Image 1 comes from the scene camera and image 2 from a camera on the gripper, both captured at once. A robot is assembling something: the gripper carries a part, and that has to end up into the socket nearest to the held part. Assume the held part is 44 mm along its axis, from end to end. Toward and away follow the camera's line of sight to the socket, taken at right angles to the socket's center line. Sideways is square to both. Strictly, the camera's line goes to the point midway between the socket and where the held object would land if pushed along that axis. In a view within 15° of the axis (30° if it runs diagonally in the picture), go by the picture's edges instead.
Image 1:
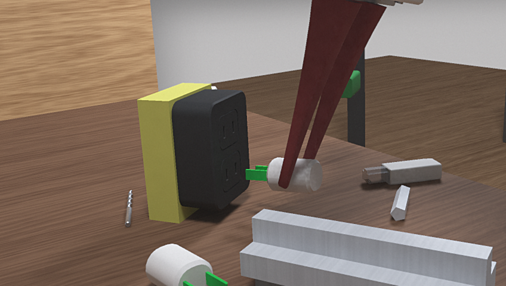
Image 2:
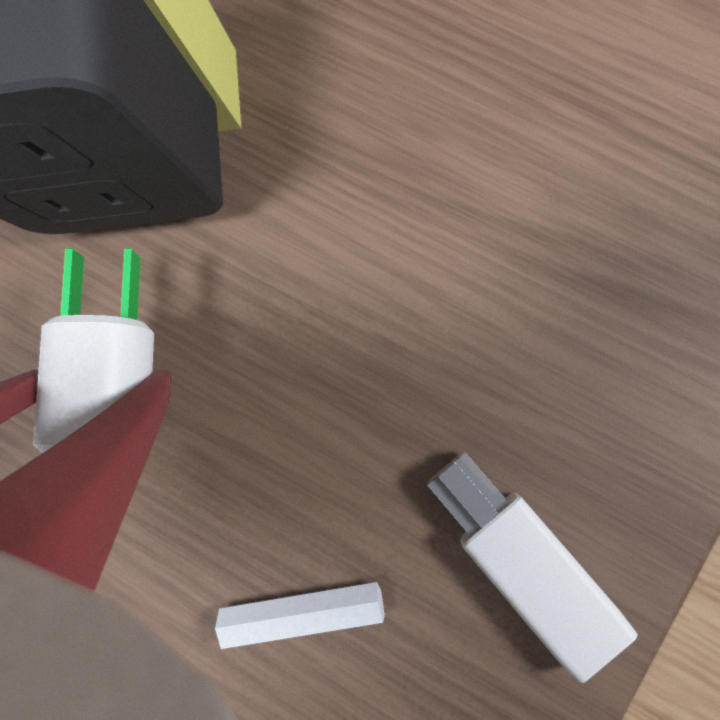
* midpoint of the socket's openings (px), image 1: (231, 171)
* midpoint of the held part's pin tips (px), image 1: (250, 172)
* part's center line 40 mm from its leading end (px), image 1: (309, 176)
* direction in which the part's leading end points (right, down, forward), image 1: [-0.87, -0.03, 0.49]
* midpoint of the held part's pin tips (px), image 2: (104, 251)
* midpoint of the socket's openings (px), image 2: (82, 202)
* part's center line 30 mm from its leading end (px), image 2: (95, 386)
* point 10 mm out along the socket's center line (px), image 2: (84, 246)
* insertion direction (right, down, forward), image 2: [-0.09, -0.99, 0.10]
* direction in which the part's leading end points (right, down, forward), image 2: [0.00, -0.99, 0.15]
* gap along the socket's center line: 11.3 mm
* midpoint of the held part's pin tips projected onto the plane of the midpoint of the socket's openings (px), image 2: (101, 202)
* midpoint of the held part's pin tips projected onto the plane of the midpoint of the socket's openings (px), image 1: (234, 170)

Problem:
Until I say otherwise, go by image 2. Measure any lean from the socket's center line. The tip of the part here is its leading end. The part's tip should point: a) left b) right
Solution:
a

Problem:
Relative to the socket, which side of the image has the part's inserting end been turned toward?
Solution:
Right

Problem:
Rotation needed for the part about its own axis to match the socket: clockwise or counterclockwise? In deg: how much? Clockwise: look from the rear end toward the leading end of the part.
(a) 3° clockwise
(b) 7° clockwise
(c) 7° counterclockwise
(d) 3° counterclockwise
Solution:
c

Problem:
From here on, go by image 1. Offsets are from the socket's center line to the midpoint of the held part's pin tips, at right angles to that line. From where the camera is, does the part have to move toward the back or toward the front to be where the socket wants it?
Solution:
front

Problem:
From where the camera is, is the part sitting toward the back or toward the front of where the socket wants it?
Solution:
back

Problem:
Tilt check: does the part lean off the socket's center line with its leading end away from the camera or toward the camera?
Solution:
away
